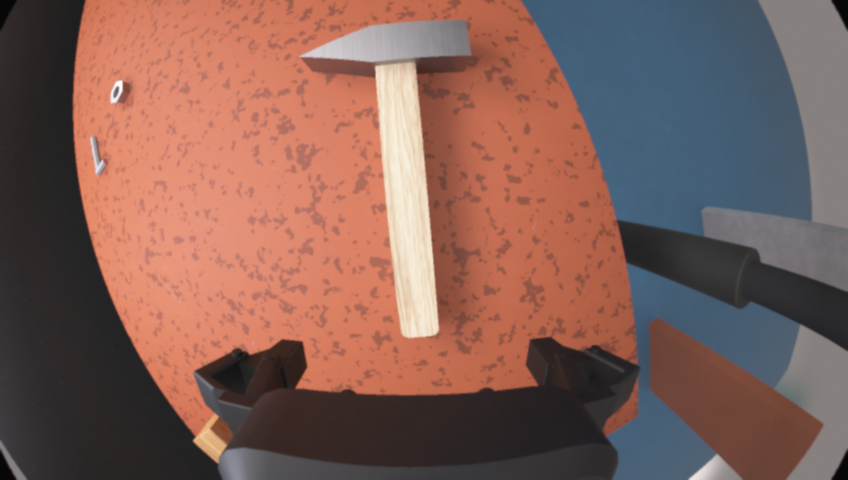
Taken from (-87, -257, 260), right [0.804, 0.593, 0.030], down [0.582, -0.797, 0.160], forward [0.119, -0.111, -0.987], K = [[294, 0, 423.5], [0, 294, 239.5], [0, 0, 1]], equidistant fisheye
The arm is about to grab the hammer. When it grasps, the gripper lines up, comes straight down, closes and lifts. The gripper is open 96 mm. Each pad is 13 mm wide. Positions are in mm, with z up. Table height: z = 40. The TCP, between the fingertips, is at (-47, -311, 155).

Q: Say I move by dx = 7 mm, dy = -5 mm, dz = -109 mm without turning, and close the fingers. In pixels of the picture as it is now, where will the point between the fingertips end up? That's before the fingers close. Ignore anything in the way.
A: (418, 291)

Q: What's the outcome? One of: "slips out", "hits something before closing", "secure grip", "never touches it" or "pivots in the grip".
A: pivots in the grip

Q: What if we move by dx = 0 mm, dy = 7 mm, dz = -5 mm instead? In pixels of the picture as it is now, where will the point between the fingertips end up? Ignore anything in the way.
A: (426, 341)

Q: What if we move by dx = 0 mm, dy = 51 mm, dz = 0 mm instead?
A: (494, 263)

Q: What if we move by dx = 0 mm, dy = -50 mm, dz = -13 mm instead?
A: (359, 408)

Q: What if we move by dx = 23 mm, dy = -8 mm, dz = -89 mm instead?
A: (435, 316)
